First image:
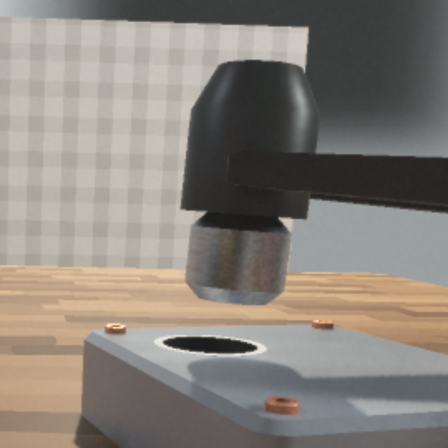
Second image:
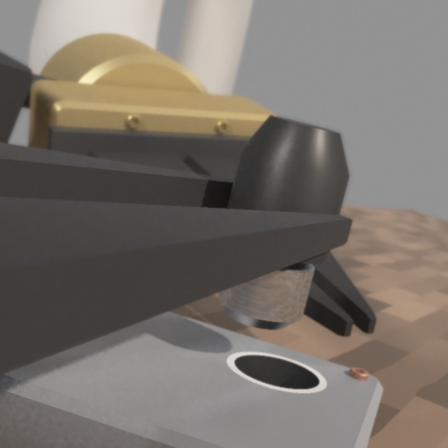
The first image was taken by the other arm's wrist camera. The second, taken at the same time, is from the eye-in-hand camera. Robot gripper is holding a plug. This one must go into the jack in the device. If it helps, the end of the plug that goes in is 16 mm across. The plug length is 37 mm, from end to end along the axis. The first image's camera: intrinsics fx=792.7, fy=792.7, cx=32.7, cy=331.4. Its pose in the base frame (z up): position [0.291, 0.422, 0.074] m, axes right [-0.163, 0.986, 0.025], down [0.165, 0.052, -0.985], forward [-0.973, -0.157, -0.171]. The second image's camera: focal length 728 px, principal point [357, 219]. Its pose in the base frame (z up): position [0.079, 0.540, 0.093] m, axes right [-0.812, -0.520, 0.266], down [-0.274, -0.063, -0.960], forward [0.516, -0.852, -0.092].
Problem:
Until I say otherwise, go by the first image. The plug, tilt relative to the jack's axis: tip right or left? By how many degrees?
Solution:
Left, 3 degrees

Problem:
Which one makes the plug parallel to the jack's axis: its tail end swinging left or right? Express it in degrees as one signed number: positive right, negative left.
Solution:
-3

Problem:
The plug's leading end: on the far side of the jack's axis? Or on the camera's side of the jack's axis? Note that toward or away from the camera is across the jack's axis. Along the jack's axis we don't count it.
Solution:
Camera's side

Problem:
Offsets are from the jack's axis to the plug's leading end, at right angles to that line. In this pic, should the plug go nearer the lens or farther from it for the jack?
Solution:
Farther

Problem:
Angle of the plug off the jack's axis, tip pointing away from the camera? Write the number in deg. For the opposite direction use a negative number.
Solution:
-1
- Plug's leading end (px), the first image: [232, 300]
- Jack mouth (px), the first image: [209, 344]
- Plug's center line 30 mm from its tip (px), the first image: [254, 112]
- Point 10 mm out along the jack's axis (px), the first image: [213, 287]
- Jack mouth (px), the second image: [277, 371]
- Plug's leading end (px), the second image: [257, 318]
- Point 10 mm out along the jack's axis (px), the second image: [291, 320]
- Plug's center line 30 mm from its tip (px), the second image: [296, 161]
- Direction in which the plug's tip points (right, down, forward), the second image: [-0.25, 0.96, 0.14]
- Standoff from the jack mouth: 8.6 mm
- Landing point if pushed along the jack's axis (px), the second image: [245, 362]
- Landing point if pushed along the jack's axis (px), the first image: [228, 351]
